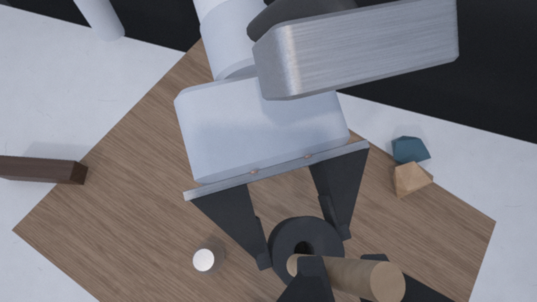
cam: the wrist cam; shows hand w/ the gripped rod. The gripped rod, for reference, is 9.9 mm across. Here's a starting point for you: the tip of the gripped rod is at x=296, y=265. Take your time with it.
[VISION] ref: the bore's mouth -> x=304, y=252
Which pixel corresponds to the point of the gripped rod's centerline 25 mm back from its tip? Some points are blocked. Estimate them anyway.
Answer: x=320, y=270
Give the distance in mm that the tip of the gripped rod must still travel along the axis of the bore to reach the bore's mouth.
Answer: 28.3 mm
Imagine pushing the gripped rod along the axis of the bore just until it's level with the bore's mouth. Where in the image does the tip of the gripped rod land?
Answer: x=285, y=257
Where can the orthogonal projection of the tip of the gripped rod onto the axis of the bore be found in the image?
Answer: x=320, y=258
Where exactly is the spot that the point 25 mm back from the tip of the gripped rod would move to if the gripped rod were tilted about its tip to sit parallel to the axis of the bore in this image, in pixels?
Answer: x=312, y=275
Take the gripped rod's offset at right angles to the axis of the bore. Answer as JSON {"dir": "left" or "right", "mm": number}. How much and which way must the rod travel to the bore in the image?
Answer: {"dir": "right", "mm": 10.9}
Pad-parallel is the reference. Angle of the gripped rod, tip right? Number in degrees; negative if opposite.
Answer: -15
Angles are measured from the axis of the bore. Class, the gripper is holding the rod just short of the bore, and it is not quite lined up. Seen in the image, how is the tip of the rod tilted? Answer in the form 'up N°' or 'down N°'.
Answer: down 4°
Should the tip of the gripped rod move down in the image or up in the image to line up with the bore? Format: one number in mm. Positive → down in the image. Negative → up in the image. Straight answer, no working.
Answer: -2.9
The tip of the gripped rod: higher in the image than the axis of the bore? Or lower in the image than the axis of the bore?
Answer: lower
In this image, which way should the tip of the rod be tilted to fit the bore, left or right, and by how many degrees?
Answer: Right, 8 degrees
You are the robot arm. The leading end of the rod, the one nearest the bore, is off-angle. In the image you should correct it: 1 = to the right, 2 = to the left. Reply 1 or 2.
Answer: 1
